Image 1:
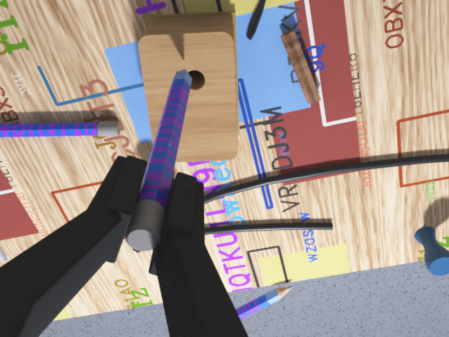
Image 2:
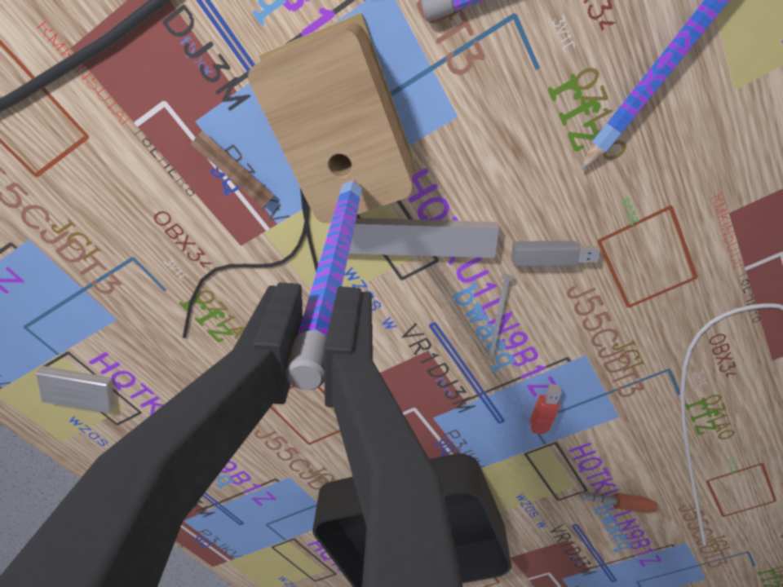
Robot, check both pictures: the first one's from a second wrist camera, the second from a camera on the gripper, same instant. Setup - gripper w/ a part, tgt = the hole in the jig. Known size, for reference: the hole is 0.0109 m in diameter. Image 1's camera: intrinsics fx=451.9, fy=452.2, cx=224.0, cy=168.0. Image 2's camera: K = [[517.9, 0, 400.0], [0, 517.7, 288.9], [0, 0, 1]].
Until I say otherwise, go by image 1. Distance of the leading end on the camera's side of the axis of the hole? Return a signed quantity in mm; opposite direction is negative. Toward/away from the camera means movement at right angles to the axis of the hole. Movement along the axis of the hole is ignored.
5.9
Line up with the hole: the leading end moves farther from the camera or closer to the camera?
farther
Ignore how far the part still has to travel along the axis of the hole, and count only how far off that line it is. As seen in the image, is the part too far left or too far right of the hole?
Too far left
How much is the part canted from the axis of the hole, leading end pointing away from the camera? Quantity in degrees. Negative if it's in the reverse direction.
0
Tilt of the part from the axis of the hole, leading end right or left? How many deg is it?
0°
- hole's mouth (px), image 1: [194, 80]
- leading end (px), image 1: [184, 69]
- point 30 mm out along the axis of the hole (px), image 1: [190, 102]
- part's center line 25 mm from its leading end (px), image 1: [180, 87]
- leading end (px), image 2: [354, 180]
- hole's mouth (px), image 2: [340, 165]
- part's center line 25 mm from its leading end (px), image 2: [348, 201]
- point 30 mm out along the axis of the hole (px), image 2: [331, 189]
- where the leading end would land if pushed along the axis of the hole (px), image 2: [355, 177]
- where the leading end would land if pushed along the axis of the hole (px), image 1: [185, 67]
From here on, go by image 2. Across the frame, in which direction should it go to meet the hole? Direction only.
left
